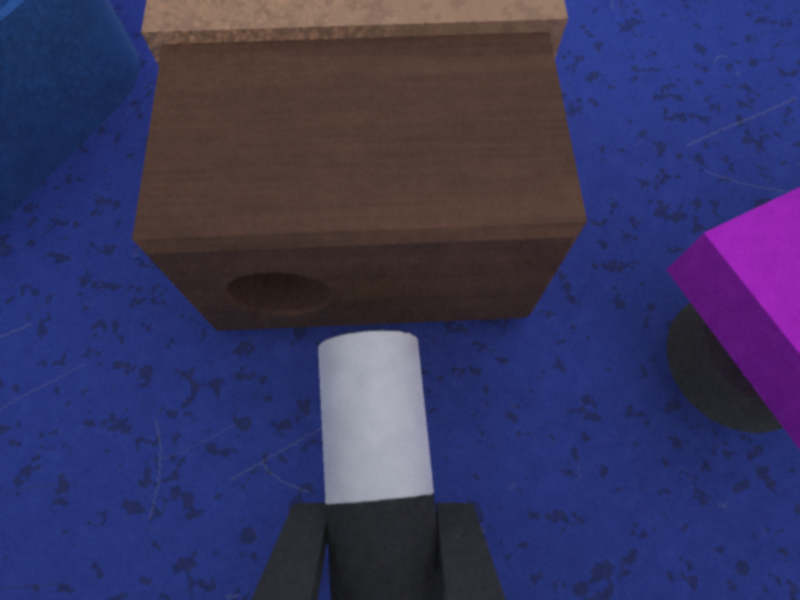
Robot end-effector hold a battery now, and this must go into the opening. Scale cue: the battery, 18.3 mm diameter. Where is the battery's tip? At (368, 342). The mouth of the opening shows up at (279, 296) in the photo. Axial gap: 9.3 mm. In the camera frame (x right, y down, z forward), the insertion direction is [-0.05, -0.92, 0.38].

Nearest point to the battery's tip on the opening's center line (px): (277, 343)
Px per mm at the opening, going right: 5.4
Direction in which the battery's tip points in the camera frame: [-0.09, -0.95, 0.31]
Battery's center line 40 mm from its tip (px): (386, 581)
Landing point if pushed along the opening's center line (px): (367, 296)
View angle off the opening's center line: 67 degrees
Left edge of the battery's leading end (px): (318, 345)

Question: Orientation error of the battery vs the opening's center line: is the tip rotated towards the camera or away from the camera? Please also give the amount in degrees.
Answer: Towards, 4 degrees

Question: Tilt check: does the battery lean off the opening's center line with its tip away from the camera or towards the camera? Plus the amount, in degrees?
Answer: Towards, 4 degrees

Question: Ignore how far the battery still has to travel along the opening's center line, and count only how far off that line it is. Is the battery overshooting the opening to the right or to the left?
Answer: right

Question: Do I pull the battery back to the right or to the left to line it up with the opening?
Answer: left
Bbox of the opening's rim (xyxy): [227, 274, 329, 314]
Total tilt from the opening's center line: 5 degrees
